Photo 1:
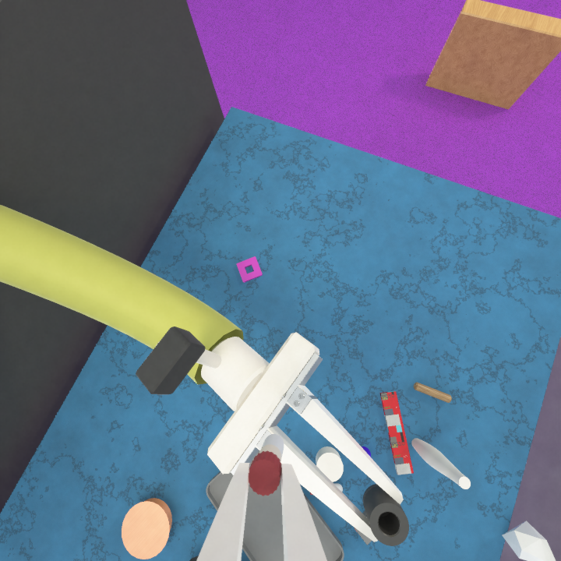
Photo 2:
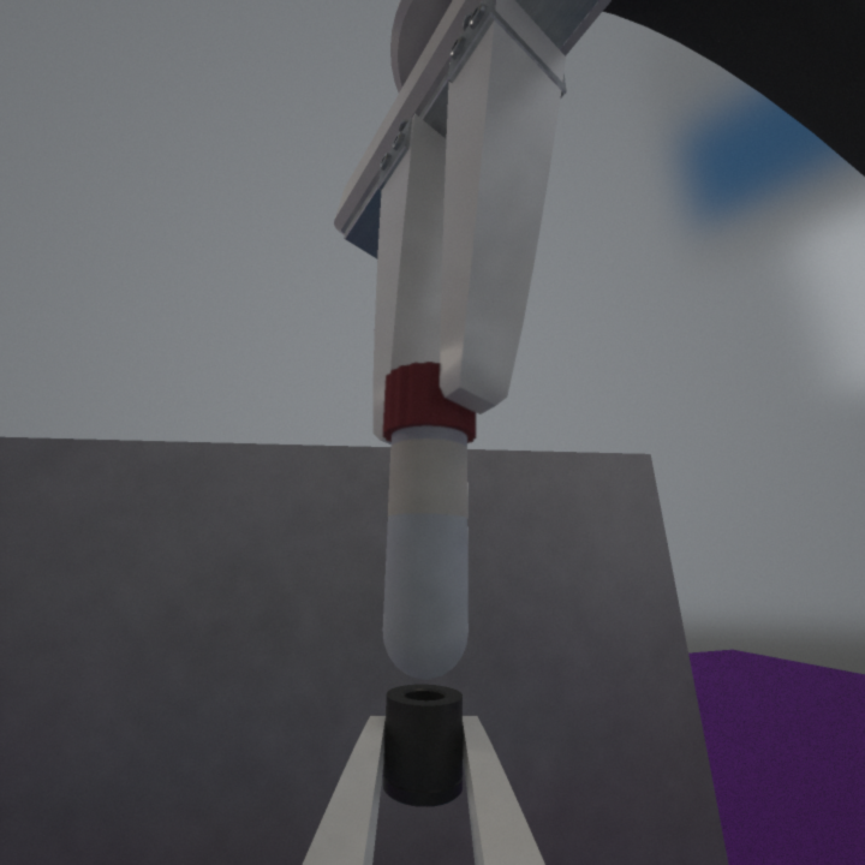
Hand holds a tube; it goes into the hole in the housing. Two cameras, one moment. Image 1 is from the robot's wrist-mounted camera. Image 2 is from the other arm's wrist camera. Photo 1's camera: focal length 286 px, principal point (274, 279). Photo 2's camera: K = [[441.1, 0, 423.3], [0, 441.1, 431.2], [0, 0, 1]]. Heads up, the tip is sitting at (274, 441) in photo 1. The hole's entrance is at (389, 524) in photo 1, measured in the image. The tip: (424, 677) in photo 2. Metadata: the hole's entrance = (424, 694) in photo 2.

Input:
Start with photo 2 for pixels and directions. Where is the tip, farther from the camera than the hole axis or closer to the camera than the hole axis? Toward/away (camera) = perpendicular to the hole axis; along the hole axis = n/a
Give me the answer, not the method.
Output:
Closer
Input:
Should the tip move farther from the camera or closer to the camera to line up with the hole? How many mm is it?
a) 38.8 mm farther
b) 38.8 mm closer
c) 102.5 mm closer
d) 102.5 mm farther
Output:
d
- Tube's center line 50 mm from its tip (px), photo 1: (264, 475)
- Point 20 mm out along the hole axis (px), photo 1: (397, 543)
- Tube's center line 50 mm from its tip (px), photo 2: (430, 391)
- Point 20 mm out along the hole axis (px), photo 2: (425, 634)
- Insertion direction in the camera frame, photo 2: [-0.02, 0.96, -0.29]
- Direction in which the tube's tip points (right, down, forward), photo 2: [-0.02, 0.96, -0.29]
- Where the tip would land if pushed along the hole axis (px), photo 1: (278, 429)
